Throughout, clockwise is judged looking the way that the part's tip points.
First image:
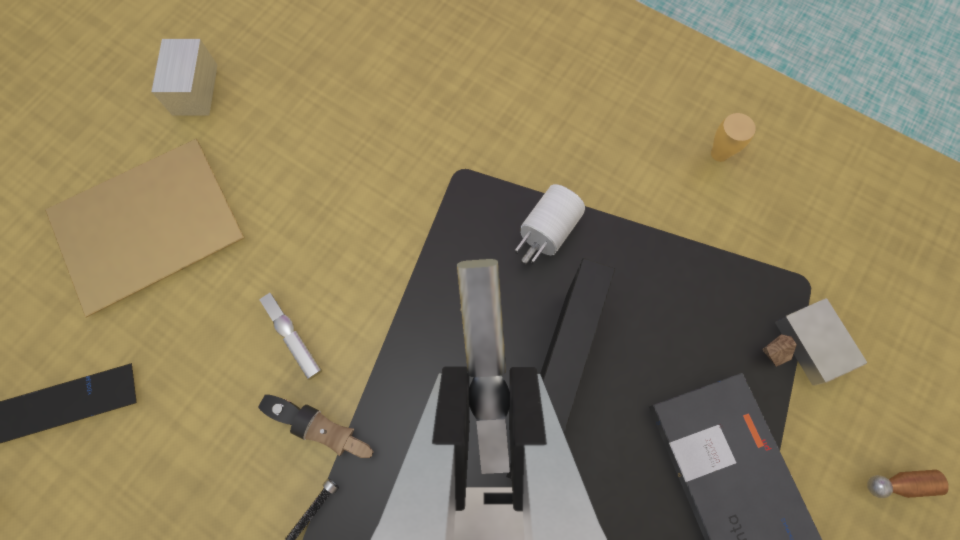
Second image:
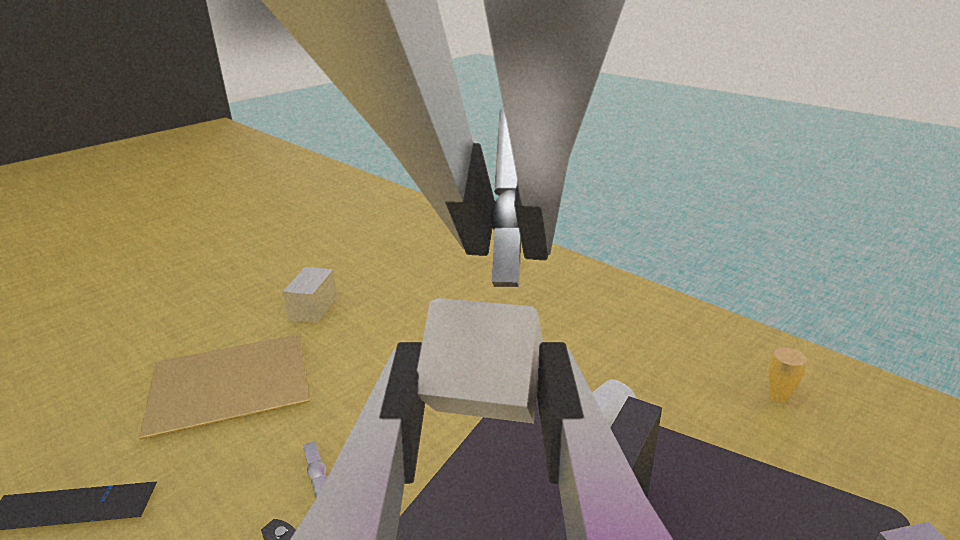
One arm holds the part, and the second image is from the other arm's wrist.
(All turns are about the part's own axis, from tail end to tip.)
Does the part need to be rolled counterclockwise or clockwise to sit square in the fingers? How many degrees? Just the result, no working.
0.0 degrees
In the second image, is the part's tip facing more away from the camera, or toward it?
Toward
